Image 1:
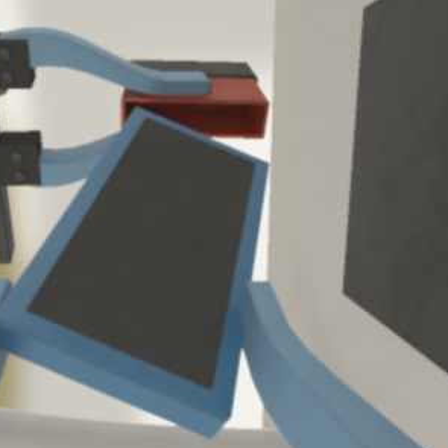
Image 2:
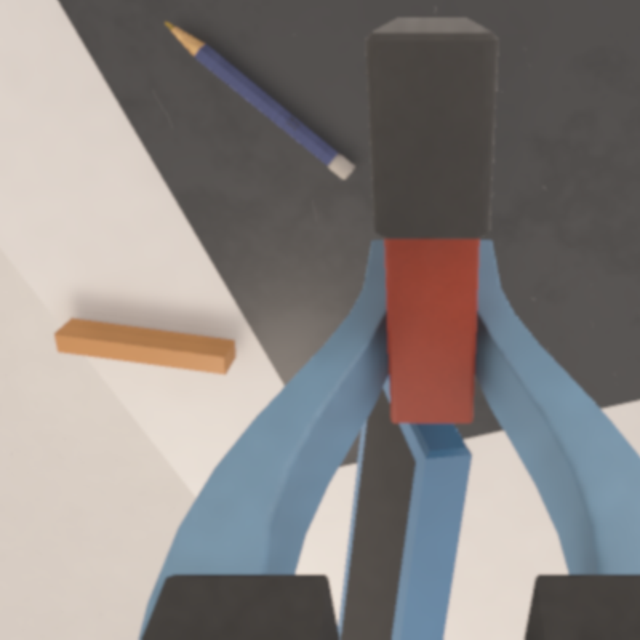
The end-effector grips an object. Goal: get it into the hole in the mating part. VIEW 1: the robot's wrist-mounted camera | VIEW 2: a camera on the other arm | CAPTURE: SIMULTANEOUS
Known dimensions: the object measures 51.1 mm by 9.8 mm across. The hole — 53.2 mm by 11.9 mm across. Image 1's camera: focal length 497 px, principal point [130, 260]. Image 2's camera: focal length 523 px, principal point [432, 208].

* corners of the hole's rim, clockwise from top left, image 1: [124, 101], [265, 105], [261, 135], [124, 131]
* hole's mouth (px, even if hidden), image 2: [431, 330]
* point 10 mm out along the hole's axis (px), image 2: [431, 366]
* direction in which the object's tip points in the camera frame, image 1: [0.28, -0.62, 0.73]

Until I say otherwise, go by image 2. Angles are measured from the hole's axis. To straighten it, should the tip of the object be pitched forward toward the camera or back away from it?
The tip should be pitched forward toward the camera.
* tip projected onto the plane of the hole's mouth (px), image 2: [412, 327]
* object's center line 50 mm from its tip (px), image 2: [389, 567]

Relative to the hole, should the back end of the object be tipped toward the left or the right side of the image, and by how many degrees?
Toward the right side, 8 degrees
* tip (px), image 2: [413, 386]
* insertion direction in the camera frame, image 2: [0.00, -0.93, -0.37]
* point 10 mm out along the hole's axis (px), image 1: [195, 126]

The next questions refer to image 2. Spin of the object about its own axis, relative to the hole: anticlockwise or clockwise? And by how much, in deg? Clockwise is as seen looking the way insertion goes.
clockwise, 18°

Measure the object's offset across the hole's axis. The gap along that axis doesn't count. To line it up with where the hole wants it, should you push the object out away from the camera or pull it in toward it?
Pull in

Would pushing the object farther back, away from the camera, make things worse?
Yes
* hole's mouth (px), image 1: [193, 118]
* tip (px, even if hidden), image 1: [198, 144]
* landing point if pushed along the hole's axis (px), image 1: [195, 130]
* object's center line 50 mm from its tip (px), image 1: [167, 223]

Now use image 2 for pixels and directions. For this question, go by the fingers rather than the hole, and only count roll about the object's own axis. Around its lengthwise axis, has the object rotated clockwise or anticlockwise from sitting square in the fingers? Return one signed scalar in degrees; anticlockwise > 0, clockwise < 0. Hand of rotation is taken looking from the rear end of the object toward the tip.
-16
